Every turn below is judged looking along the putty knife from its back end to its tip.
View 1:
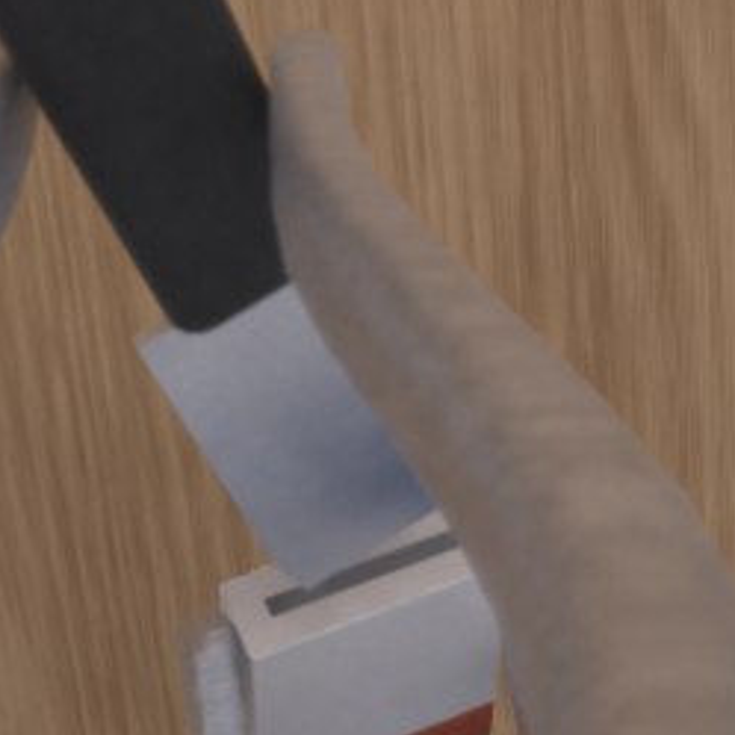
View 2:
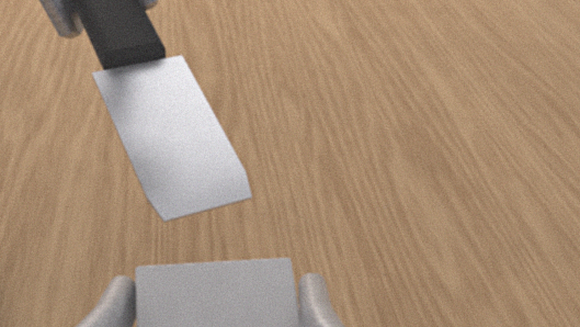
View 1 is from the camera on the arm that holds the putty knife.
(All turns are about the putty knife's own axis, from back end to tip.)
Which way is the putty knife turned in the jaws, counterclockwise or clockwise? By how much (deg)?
counterclockwise, 26 degrees
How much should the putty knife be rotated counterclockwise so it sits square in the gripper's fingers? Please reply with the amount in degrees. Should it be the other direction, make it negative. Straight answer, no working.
-26
